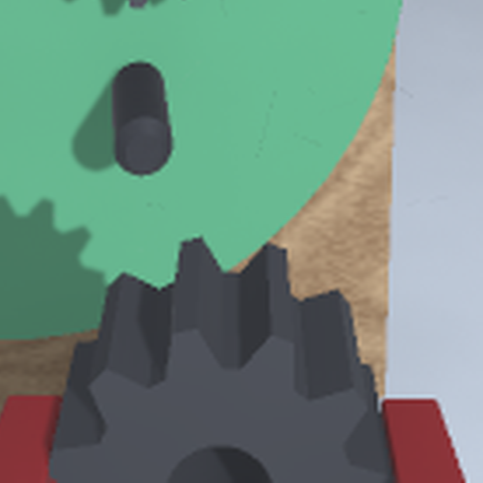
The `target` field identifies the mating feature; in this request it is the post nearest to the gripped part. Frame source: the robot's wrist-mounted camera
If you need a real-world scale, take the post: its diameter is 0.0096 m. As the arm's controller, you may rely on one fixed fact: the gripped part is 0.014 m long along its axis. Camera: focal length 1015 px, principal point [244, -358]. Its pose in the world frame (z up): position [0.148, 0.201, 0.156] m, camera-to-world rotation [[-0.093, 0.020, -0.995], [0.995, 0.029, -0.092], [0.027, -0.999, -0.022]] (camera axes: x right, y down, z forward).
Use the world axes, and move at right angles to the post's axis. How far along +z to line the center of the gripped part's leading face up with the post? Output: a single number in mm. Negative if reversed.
-6

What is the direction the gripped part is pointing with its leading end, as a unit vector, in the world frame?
[-0.99, -0.10, 0.00]

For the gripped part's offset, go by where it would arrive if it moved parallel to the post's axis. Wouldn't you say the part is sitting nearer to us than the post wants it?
Yes

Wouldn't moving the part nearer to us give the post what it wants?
No

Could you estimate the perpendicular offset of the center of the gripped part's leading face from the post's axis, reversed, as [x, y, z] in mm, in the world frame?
[1.2, -5.1, -6.1]

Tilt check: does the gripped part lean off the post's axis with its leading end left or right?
right

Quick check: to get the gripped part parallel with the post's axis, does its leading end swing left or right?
left

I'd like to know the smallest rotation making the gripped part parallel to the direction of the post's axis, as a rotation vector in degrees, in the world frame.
[0, 0, 8]
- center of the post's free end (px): [143, 152]
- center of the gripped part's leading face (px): [221, 385]
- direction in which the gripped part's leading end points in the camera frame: [-0.01, -0.02, 1.00]
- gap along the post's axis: 58 mm
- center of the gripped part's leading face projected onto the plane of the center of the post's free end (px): [177, 113]
